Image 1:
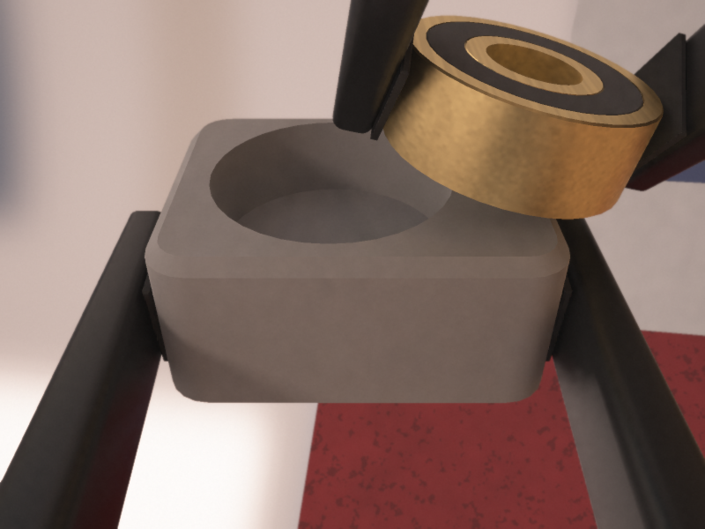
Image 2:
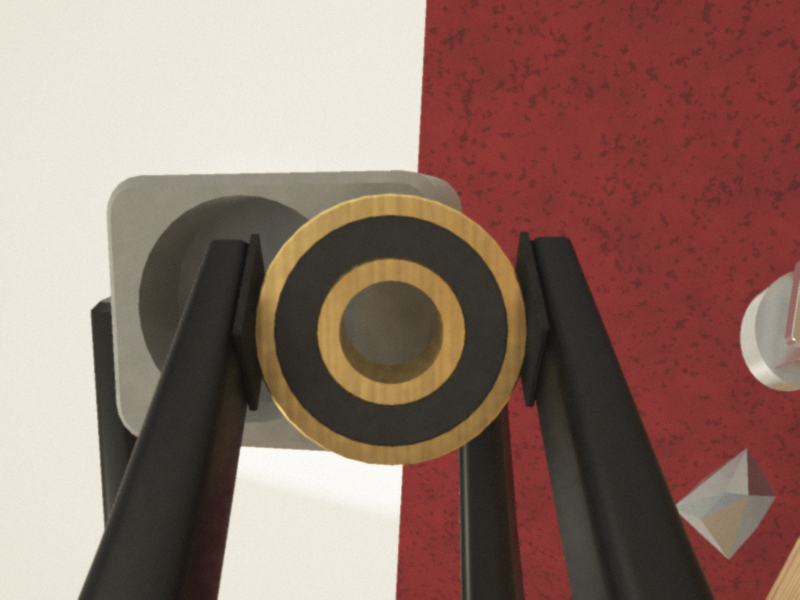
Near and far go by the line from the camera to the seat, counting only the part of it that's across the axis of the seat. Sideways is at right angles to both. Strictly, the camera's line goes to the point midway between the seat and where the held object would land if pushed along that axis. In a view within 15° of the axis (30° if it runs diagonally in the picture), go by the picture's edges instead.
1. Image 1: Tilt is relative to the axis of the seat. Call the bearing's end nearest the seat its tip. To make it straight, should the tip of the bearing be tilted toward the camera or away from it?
The tip should be tilted 2° away from the camera.

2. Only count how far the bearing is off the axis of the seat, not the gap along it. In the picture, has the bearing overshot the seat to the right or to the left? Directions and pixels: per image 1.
It has overshot to the right.

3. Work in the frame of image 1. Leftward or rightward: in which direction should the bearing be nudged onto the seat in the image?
Leftward

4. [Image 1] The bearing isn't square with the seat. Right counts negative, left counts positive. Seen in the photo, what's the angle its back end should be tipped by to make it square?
13°

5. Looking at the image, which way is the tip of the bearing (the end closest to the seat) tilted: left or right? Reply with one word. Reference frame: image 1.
left

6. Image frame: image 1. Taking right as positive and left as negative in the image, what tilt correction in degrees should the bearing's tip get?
13°
